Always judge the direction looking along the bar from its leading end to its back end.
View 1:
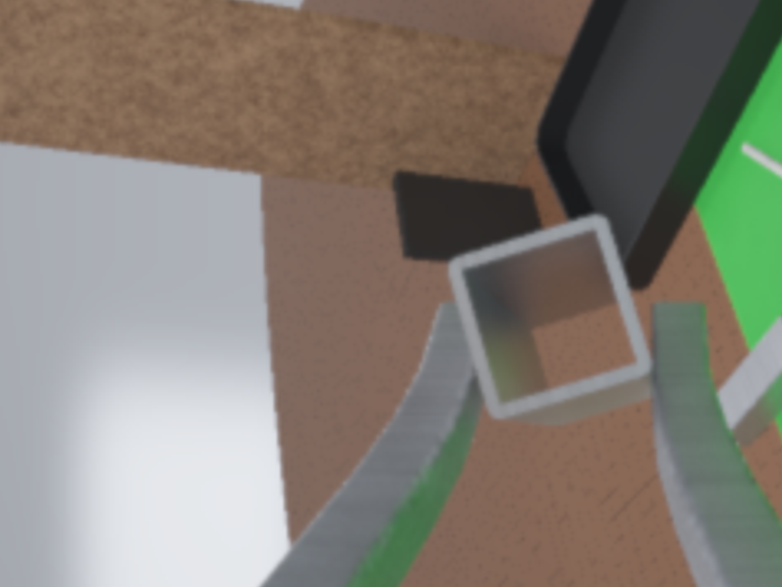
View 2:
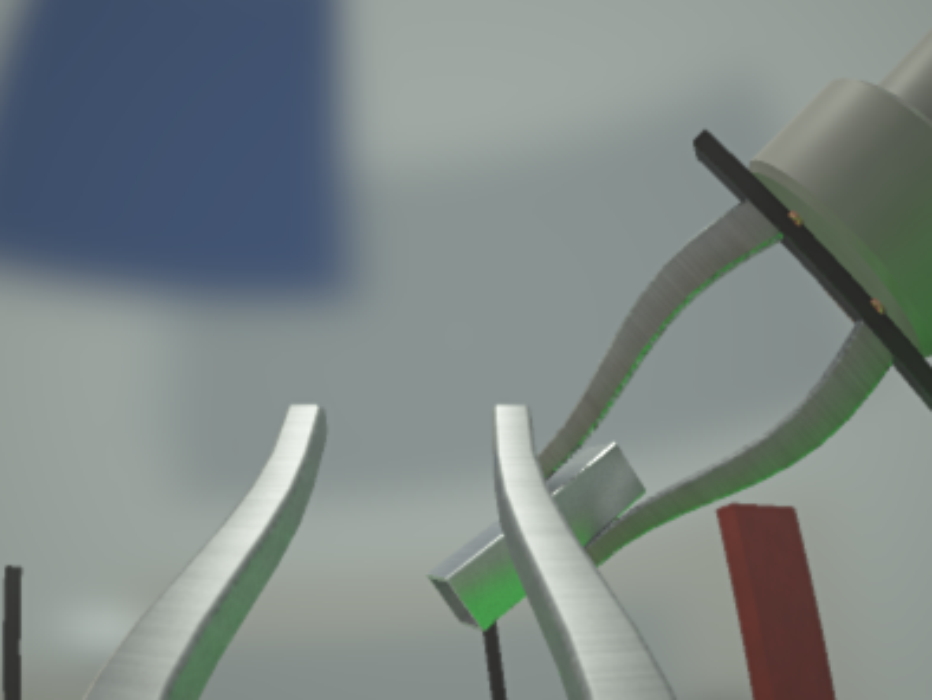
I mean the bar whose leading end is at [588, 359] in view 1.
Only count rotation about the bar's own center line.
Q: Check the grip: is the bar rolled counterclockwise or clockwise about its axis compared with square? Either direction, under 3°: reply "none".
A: Clockwise
